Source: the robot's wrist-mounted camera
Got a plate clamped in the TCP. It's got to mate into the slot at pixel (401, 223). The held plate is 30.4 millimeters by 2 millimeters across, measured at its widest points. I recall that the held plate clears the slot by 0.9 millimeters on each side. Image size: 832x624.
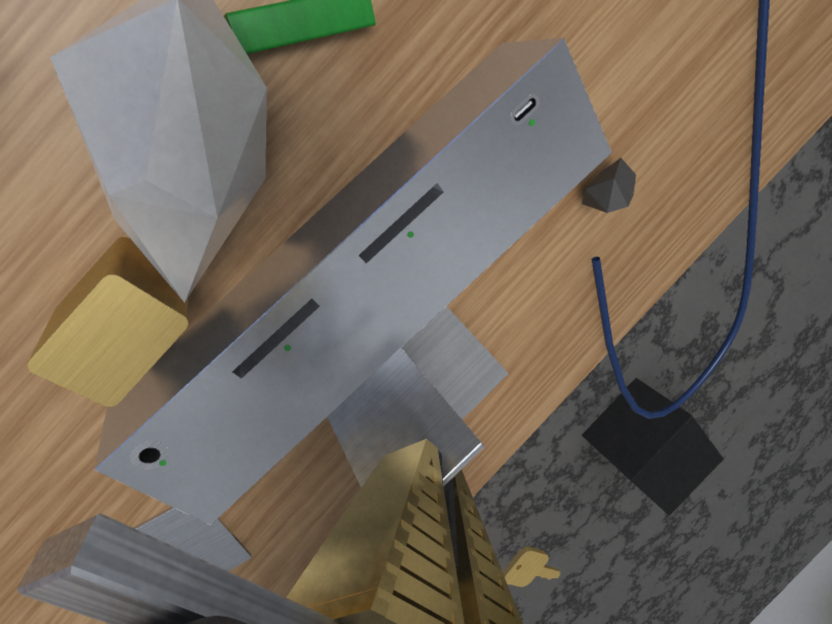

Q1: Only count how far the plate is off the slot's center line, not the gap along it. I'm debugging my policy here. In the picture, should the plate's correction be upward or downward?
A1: Upward
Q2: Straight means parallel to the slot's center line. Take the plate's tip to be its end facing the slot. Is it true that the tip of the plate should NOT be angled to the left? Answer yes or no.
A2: yes
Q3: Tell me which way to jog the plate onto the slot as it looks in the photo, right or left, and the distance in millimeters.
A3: Right, 18.0 millimeters
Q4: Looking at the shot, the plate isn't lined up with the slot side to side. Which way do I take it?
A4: Right
